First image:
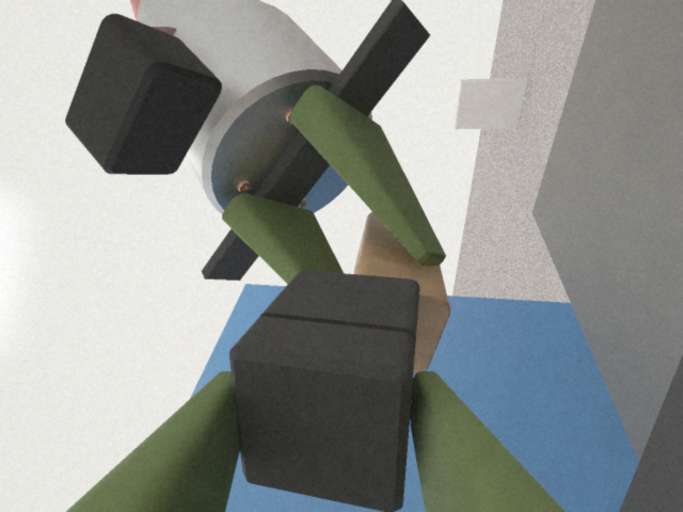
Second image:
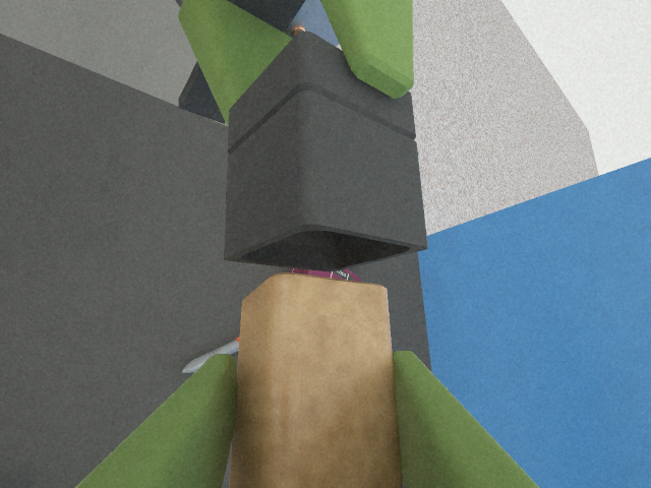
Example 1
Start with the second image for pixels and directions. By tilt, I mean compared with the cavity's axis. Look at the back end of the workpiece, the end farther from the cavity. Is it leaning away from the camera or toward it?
Toward it
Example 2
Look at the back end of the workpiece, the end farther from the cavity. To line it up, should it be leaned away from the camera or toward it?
Away
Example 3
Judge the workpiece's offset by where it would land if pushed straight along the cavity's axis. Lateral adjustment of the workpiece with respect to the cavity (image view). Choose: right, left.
Right
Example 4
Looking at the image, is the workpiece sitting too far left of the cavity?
Yes
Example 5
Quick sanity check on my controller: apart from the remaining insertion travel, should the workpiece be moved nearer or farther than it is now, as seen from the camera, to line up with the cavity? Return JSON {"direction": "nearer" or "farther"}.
{"direction": "nearer"}
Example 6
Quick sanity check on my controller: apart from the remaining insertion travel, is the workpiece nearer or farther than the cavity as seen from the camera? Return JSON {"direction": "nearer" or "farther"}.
{"direction": "farther"}
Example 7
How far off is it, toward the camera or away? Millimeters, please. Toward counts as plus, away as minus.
-9.6 mm
